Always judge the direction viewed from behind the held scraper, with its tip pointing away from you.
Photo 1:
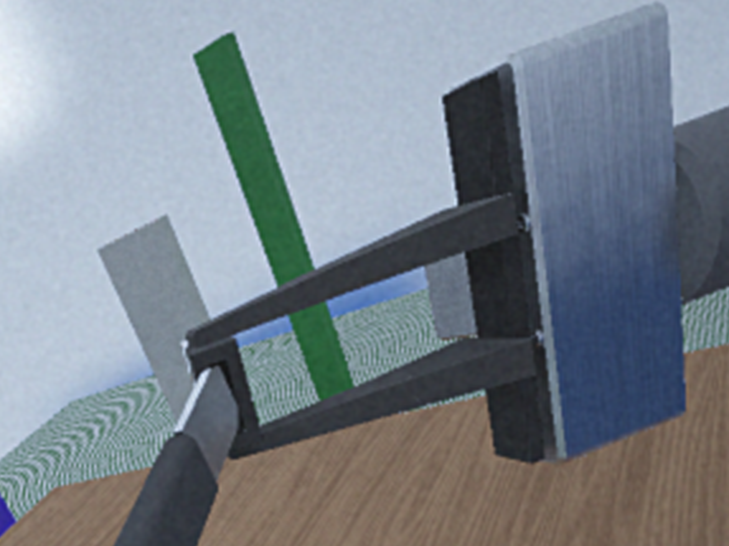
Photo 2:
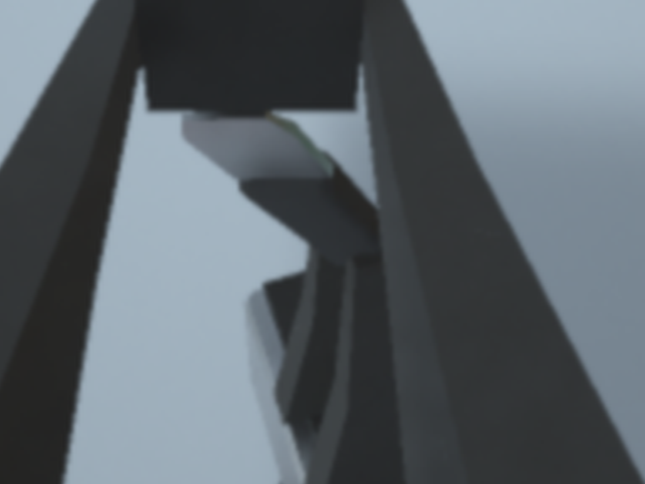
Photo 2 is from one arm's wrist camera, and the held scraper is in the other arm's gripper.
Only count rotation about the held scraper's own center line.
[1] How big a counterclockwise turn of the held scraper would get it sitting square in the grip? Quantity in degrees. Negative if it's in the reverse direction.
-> -28

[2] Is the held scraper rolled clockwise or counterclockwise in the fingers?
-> Counterclockwise

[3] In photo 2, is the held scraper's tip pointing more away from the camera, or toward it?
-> Toward
